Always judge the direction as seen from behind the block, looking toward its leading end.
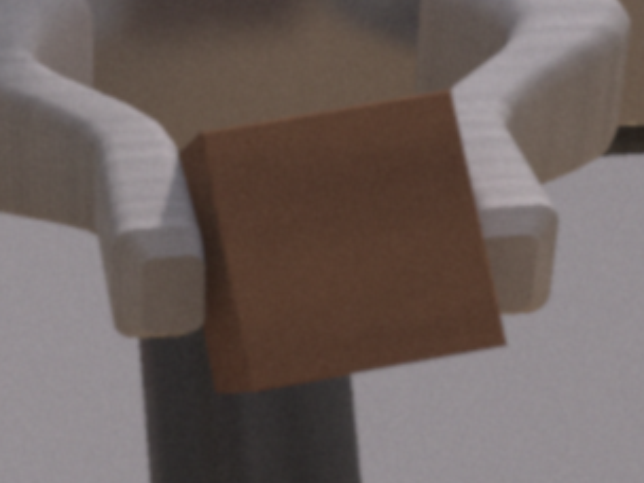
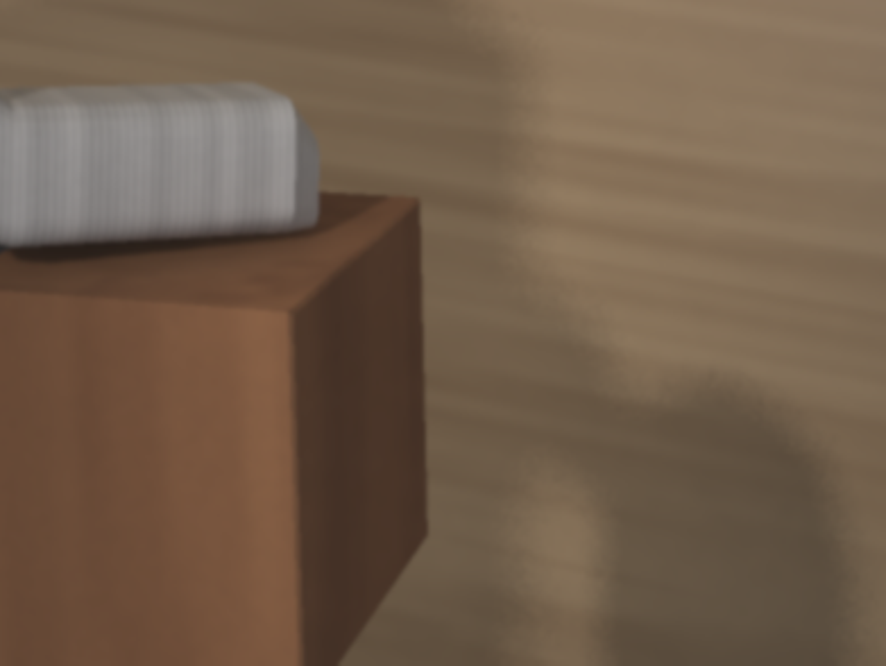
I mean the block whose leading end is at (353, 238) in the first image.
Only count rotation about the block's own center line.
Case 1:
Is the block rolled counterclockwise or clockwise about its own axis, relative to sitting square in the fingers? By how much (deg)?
6° clockwise
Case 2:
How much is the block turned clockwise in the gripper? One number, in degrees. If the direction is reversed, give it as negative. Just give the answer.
6
